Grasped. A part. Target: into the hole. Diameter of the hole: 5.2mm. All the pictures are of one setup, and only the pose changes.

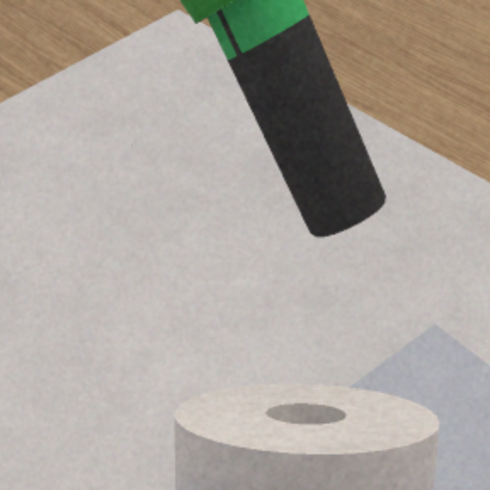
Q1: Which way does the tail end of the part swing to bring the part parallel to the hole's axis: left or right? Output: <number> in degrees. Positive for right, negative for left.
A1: +27
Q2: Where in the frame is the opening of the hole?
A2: [306, 413]

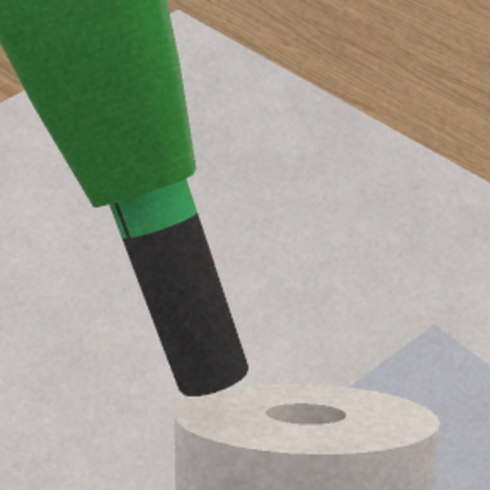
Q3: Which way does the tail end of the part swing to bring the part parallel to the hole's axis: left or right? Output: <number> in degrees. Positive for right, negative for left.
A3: +18
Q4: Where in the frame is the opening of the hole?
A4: [306, 413]

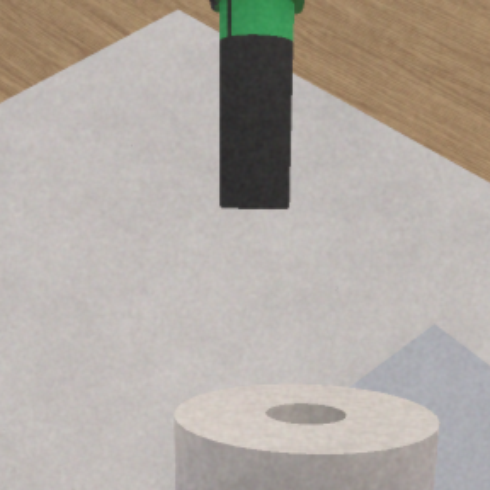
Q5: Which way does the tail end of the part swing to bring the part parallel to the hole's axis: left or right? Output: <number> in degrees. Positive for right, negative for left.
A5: 0
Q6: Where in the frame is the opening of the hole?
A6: [306, 413]

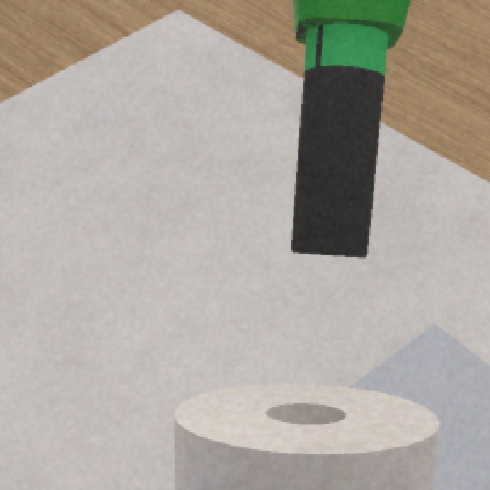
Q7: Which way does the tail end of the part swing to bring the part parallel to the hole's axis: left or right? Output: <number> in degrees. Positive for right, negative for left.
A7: -2
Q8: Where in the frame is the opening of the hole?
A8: [306, 413]
